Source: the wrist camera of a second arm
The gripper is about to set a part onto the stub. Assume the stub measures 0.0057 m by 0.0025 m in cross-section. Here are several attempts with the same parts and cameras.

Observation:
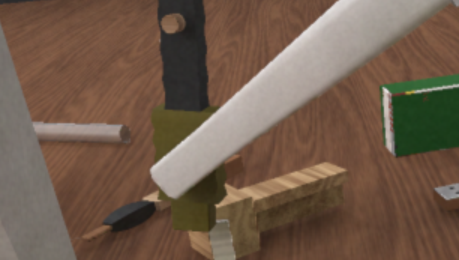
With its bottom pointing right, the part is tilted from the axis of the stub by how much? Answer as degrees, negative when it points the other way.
-8
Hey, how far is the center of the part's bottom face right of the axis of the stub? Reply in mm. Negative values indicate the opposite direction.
-6.1
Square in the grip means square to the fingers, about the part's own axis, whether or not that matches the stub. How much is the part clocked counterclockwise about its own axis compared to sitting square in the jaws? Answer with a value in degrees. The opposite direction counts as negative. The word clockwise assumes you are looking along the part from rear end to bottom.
6
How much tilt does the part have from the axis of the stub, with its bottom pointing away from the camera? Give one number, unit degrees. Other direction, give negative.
-2
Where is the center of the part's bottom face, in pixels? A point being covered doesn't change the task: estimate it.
(194, 227)
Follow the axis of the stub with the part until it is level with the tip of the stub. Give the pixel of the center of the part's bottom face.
(195, 230)
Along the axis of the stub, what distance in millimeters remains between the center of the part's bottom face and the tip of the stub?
1.0 mm

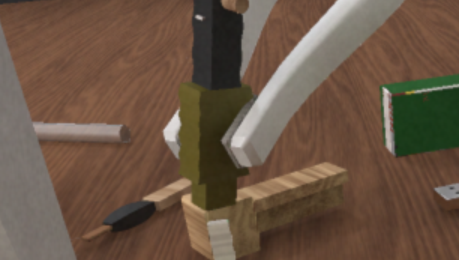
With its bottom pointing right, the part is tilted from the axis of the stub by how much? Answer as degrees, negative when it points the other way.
-12
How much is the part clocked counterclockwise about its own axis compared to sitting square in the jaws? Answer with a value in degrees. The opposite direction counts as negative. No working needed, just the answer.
-16
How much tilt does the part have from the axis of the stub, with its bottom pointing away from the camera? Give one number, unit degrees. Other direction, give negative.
3
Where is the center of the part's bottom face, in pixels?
(213, 203)
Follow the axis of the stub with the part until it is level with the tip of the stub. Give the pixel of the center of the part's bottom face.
(218, 225)
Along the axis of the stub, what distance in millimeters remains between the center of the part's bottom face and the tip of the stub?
6.2 mm

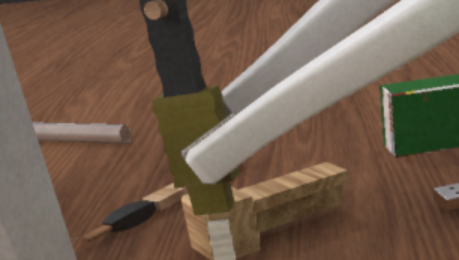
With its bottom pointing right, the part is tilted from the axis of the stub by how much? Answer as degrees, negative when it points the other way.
3
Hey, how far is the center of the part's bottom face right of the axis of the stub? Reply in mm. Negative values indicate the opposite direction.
-0.1
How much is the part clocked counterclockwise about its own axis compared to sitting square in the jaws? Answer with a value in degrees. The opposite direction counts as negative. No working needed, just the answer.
-25
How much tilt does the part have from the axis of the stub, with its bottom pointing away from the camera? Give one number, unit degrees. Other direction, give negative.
-5
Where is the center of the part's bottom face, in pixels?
(215, 209)
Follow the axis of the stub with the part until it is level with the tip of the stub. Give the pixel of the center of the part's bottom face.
(217, 221)
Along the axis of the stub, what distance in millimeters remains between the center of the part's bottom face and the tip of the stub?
3.3 mm

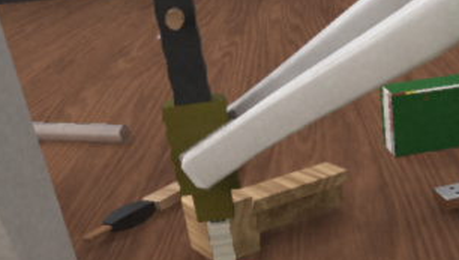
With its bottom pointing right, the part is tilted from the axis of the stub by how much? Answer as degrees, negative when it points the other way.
0
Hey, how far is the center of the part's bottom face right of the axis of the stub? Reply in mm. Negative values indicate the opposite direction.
0.0
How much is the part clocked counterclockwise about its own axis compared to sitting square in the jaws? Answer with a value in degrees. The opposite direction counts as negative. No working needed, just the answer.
0
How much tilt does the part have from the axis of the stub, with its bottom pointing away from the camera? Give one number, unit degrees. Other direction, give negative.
0
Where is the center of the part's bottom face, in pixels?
(216, 215)
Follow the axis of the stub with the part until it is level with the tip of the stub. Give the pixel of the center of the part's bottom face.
(217, 221)
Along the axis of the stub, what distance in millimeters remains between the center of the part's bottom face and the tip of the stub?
1.6 mm

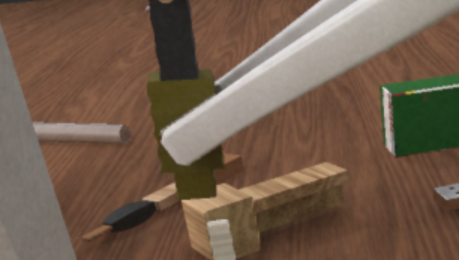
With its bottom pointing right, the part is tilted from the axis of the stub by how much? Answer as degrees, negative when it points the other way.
-3
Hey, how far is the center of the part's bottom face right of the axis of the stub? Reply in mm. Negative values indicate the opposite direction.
-3.7
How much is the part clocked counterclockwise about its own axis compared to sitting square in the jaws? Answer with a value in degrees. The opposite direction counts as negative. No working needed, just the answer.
3
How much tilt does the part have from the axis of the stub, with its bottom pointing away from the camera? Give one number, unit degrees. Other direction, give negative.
4
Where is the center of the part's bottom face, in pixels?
(197, 194)
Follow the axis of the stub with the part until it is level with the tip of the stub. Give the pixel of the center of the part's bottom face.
(203, 223)
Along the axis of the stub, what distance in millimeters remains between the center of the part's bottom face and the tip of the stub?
8.3 mm

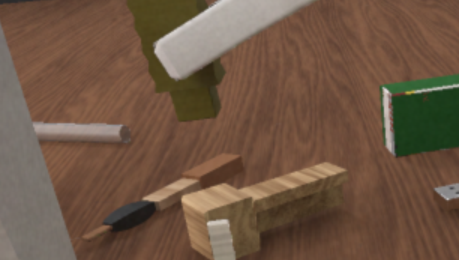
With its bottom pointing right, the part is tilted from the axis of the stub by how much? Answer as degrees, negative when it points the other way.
5
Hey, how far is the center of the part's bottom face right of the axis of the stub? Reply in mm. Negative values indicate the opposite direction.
1.0
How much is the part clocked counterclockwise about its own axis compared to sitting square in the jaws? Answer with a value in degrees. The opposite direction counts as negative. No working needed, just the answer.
-13
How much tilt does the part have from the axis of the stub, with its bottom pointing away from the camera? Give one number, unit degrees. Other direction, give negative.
6
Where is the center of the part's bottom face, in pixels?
(200, 115)
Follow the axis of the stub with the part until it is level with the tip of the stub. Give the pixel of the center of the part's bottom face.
(221, 221)
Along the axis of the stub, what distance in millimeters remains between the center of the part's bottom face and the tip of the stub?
28.7 mm

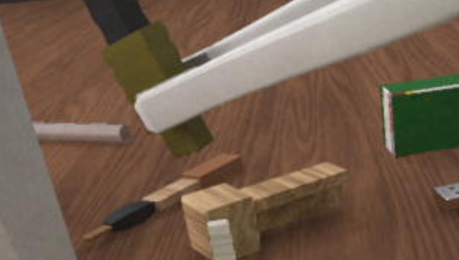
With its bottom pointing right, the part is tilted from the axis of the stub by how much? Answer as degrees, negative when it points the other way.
19
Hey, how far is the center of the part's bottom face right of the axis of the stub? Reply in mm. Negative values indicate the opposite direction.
-2.1
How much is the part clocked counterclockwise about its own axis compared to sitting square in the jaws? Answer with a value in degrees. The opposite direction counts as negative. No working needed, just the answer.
-28
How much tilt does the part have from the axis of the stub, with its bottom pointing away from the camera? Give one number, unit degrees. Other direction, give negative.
-8
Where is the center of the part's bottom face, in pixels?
(194, 149)
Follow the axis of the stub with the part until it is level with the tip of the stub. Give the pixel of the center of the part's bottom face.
(208, 217)
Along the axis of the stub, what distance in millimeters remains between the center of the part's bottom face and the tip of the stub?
19.0 mm

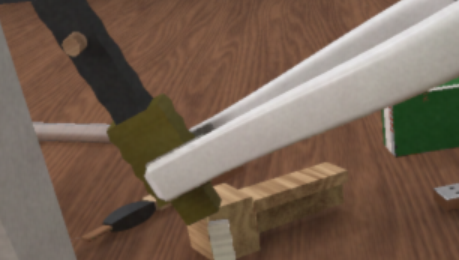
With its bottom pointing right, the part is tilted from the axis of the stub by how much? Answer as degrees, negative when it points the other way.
22
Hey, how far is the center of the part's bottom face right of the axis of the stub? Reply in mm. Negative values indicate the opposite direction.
-2.8
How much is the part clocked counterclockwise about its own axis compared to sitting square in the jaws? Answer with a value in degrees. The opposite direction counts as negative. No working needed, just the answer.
-3
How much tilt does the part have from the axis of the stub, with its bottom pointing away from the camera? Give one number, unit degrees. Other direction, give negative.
0
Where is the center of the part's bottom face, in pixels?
(205, 213)
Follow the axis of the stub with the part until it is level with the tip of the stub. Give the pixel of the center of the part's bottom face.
(207, 225)
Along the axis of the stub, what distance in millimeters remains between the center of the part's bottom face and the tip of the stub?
3.4 mm
